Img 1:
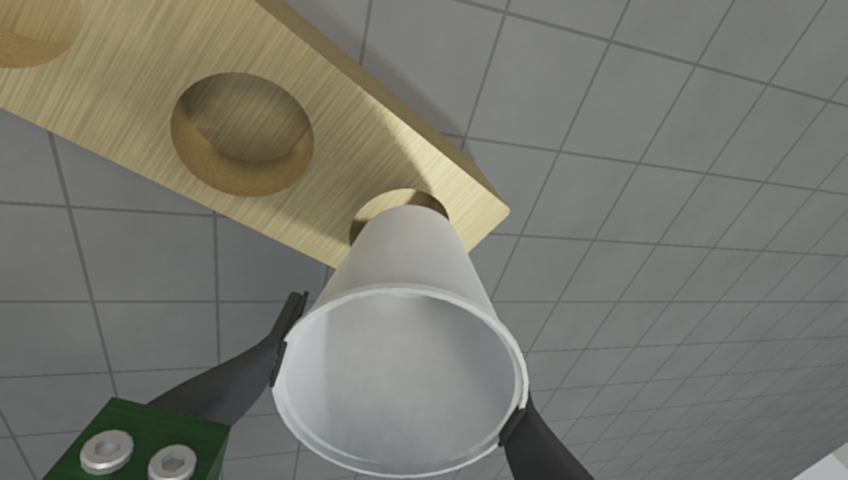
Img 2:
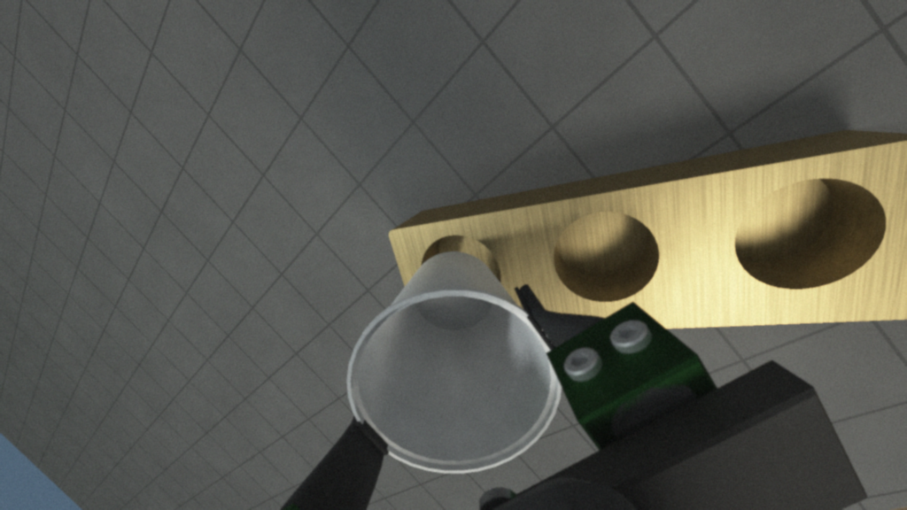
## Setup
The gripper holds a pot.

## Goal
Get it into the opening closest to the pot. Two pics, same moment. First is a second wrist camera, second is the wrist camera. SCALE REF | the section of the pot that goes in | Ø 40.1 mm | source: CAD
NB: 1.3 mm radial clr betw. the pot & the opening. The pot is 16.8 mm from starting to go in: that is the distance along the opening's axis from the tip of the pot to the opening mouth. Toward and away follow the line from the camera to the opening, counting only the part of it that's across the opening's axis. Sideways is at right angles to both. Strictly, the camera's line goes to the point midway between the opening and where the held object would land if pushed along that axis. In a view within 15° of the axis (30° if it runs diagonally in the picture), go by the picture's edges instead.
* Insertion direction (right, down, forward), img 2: [0.31, -0.36, 0.88]
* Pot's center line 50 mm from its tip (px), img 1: (404, 340)
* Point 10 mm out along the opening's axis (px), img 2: (453, 283)
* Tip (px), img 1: (409, 254)
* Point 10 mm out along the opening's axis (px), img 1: (406, 248)
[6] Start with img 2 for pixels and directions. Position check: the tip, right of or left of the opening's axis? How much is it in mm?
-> Right, 2.7 mm
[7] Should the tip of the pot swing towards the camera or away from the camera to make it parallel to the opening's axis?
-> Towards
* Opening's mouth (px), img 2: (459, 274)
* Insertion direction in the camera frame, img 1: [-0.25, -0.60, 0.76]
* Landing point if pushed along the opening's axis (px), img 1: (400, 228)
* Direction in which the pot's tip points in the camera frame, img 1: [0.00, -0.44, 0.90]
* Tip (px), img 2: (454, 292)
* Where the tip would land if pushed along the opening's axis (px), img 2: (464, 277)
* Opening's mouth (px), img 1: (400, 233)
